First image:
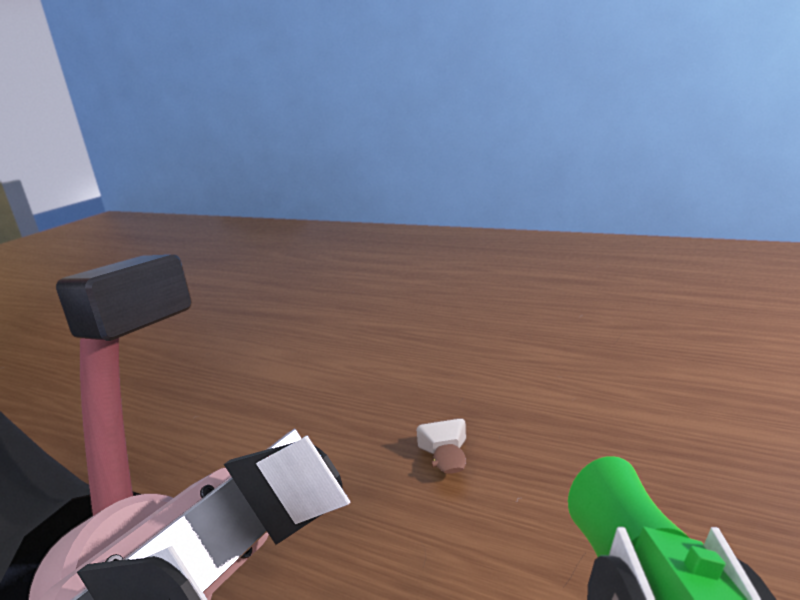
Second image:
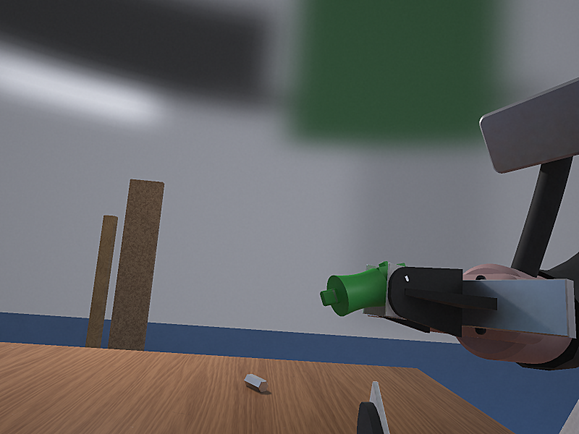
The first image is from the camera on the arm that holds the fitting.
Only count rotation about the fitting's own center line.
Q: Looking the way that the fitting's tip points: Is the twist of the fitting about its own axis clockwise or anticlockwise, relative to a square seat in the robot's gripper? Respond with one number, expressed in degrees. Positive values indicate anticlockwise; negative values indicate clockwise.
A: -16

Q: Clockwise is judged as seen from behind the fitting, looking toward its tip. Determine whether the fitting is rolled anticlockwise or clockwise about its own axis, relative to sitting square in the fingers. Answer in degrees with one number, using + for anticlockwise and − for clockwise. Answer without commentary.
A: -16

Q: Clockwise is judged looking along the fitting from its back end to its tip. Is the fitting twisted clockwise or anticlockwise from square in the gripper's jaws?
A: Clockwise

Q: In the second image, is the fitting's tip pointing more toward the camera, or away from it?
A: Toward

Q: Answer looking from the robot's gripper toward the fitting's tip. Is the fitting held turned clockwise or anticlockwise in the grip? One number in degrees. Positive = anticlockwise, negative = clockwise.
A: -16
